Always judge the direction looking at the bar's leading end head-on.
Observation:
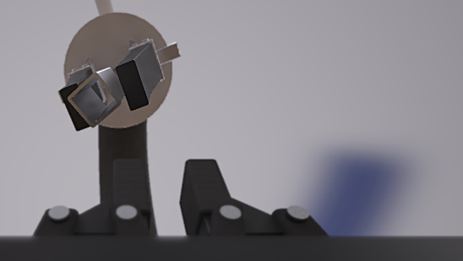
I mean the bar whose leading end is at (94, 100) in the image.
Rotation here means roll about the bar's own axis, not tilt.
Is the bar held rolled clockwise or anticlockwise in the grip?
Anticlockwise

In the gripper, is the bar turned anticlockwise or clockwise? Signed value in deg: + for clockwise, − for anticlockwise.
-20
